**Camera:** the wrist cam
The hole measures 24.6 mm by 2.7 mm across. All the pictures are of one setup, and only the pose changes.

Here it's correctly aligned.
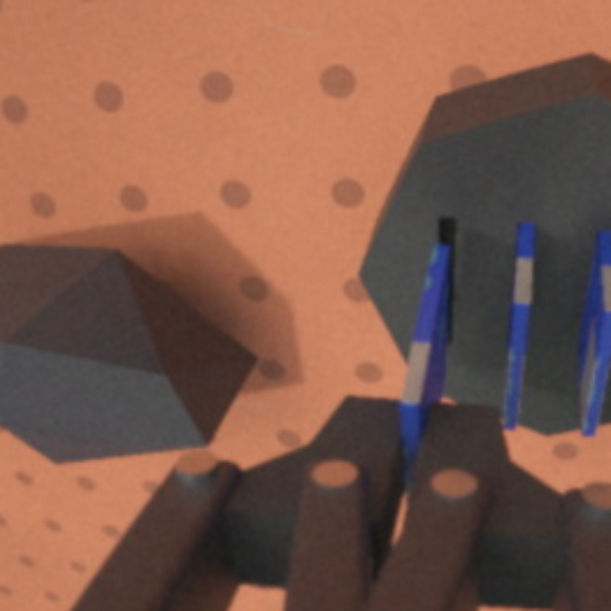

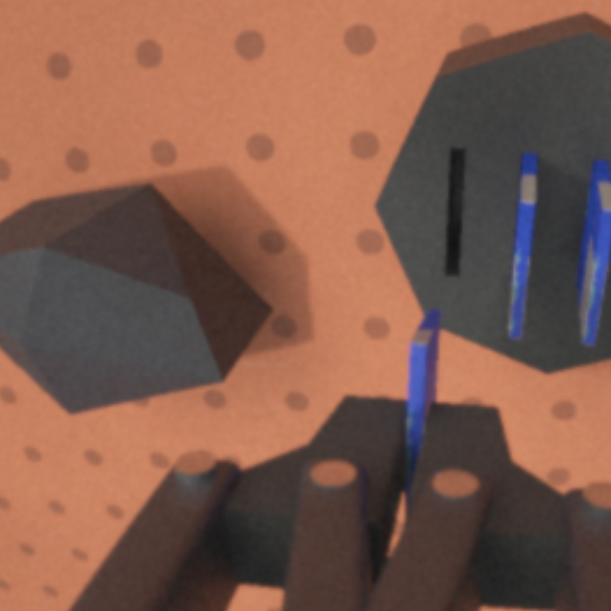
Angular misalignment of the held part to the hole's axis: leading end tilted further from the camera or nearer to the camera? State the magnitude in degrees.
further, 25°
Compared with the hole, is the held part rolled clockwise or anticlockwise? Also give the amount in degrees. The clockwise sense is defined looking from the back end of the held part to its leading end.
0°
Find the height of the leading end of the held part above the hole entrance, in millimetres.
25 mm

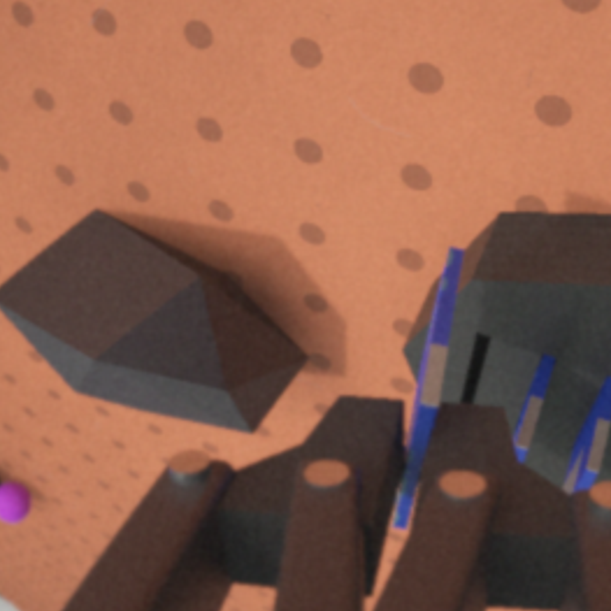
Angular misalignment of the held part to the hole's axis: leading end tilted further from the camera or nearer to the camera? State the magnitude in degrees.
further, 12°
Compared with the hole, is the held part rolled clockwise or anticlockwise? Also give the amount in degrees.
clockwise, 2°
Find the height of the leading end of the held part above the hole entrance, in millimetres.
10 mm
